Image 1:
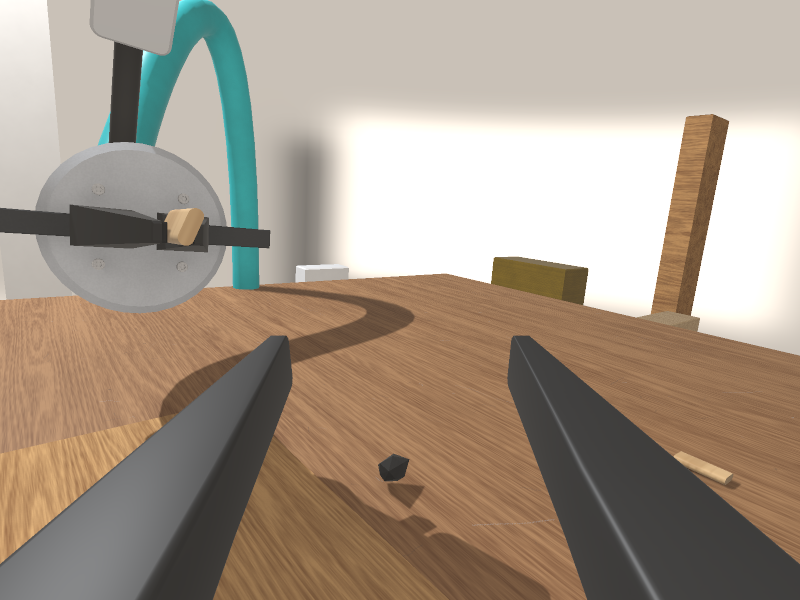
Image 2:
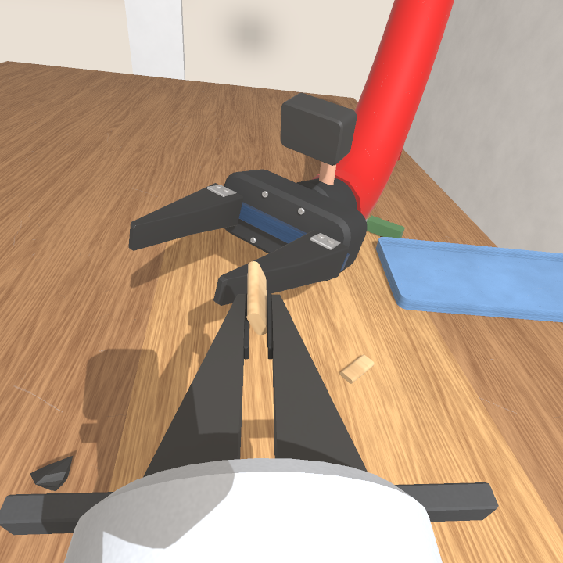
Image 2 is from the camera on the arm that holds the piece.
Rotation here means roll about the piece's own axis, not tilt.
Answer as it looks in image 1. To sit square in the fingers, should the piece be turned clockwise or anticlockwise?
Anticlockwise
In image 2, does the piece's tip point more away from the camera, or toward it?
Away
